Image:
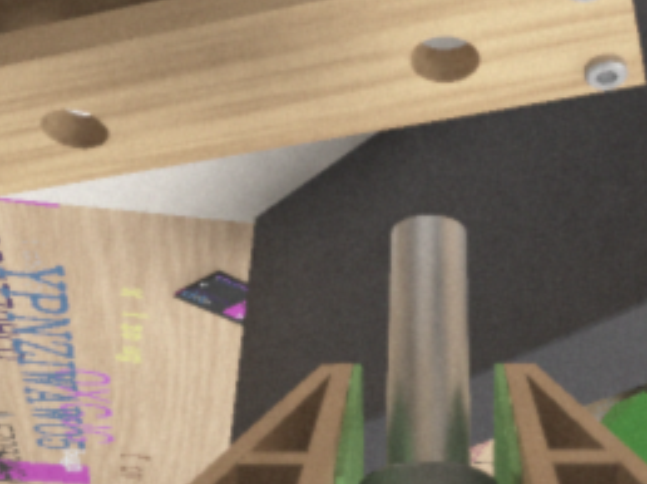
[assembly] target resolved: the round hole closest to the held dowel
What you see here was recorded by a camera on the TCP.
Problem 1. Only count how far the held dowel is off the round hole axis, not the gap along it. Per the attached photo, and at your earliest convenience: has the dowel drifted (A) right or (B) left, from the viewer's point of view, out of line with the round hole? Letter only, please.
B

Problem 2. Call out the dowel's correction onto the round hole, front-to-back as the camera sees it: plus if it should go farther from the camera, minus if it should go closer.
-2.5 mm

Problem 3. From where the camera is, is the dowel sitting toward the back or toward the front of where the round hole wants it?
back
